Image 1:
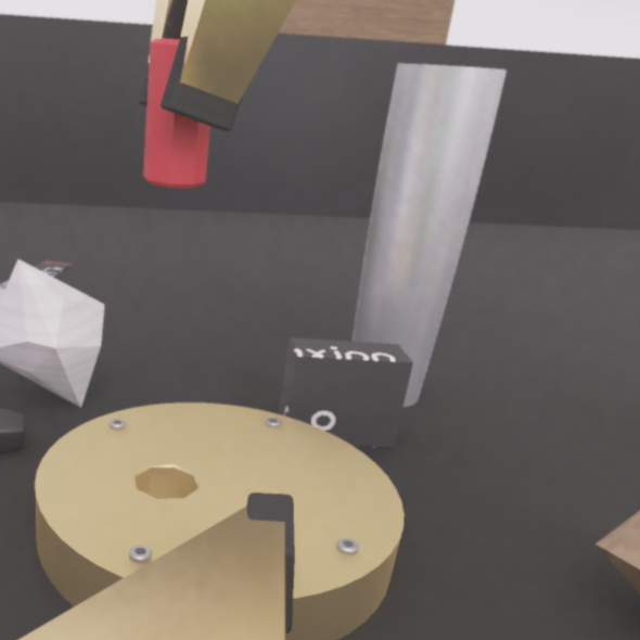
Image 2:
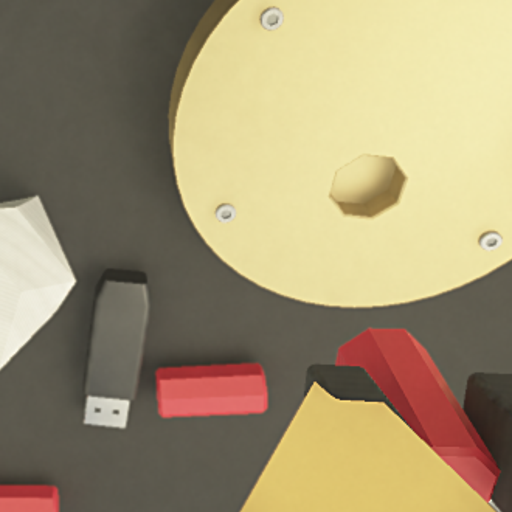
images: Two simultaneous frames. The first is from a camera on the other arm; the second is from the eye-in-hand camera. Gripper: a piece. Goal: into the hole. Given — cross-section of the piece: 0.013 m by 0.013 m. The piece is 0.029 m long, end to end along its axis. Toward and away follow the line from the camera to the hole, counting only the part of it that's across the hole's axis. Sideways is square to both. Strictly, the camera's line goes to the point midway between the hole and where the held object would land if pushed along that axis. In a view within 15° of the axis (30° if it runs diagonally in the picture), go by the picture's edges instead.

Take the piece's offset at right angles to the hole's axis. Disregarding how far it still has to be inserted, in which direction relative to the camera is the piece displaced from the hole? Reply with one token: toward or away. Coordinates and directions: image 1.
away
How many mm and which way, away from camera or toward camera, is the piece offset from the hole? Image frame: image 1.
16.7 mm away from the camera.
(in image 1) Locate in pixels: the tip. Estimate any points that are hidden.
(173, 182)
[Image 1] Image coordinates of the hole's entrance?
(166, 481)
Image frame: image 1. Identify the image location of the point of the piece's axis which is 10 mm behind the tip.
(177, 135)
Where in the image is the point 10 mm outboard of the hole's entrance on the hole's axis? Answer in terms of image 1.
(168, 446)
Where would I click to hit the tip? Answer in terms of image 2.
(376, 359)
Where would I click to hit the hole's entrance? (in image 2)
(367, 187)
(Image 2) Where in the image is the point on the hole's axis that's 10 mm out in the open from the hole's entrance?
(380, 207)
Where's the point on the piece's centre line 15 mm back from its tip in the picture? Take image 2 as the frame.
(409, 420)
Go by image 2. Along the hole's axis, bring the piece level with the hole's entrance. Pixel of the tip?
(291, 180)
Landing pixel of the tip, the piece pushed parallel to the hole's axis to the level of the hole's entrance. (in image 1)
(157, 448)
